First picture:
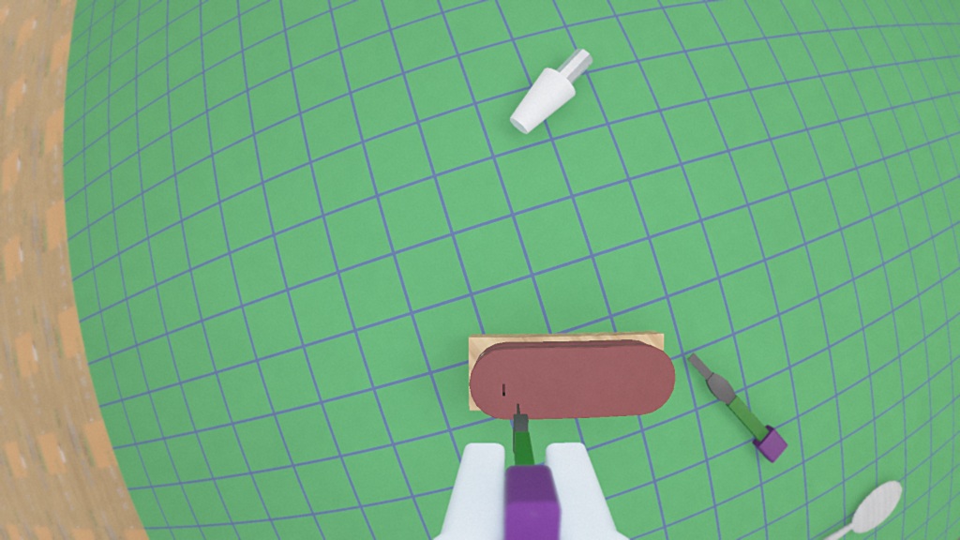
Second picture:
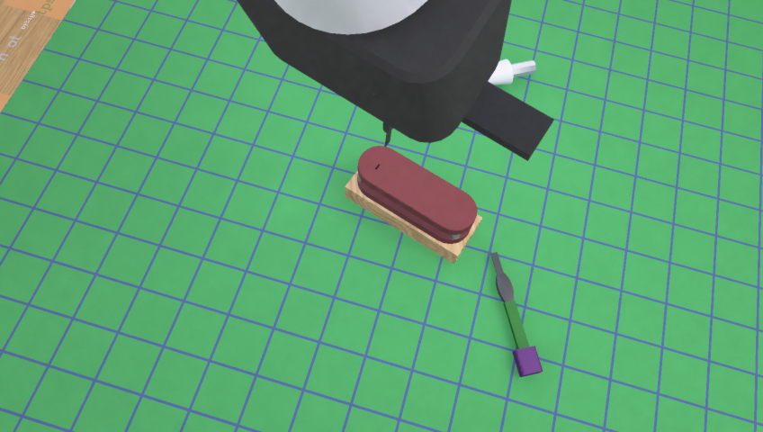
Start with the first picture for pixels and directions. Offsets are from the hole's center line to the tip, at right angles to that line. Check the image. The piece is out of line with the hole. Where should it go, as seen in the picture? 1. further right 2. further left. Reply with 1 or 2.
2

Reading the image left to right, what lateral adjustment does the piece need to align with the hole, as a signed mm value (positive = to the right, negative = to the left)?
-4.2 mm
